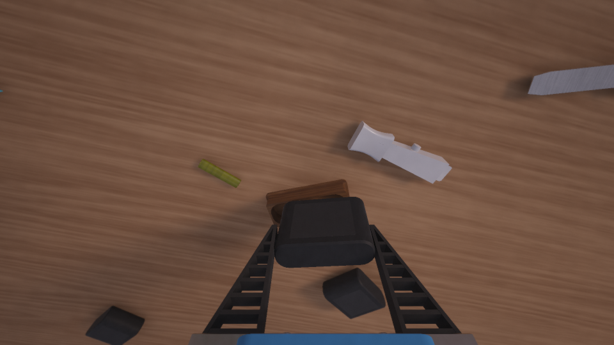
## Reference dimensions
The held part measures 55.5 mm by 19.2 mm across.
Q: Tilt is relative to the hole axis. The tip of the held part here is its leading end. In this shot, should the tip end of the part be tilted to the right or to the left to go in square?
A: It should be tilted to the left.
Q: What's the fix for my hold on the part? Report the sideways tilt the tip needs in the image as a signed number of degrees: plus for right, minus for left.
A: -1.9°
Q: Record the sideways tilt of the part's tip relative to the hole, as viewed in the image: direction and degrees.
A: Right, 1.9°
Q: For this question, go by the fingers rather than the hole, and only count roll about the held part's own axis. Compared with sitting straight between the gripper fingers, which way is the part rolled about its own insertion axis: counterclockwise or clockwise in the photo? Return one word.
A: counterclockwise
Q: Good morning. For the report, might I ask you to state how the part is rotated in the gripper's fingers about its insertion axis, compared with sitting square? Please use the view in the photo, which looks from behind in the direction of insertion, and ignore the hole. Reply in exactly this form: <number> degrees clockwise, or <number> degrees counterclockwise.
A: 7.4 degrees counterclockwise
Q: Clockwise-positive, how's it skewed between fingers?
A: -7.4°
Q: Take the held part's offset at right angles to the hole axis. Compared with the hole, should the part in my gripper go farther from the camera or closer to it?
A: It should go farther from the camera.
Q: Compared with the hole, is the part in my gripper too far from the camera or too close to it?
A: It's too close to the camera.
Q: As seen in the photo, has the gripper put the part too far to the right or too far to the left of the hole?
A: It has put it too far to the right.
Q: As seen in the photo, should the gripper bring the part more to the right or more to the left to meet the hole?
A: It should bring it more to the left.
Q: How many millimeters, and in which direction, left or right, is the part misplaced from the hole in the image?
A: 10.7 mm, right
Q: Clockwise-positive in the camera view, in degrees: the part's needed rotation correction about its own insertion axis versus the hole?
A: -6.0°
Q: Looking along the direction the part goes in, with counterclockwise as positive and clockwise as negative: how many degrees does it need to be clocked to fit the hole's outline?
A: 6.0°
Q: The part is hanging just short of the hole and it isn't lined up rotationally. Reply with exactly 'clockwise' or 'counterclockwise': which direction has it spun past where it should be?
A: clockwise
